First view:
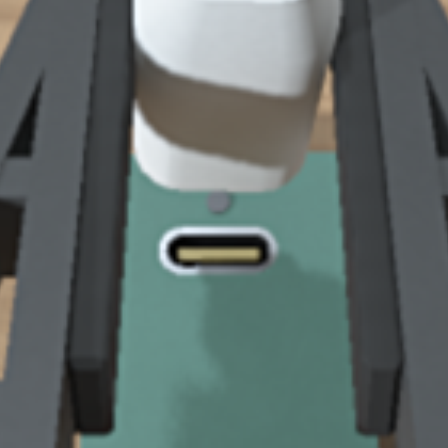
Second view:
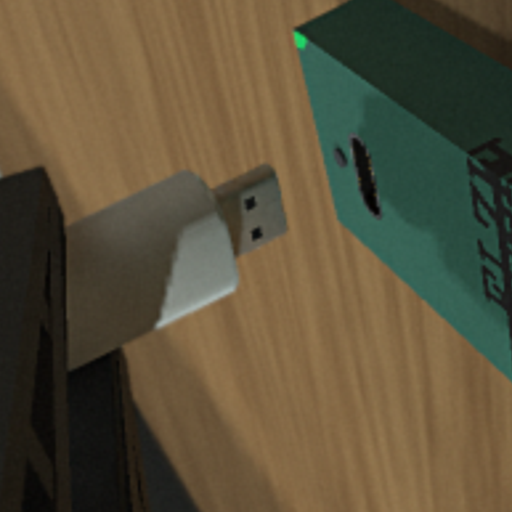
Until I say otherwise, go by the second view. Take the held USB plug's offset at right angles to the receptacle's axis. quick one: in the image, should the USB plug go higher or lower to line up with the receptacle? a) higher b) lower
b
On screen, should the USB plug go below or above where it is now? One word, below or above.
below
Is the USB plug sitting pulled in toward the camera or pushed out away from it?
Pushed out away from the camera, 2.6 mm.
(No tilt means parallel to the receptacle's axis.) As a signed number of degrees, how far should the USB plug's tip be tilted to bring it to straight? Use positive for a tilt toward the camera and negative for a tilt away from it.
+4°
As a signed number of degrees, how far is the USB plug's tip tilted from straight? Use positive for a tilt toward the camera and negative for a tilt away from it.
-4°
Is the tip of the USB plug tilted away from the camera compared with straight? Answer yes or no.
yes
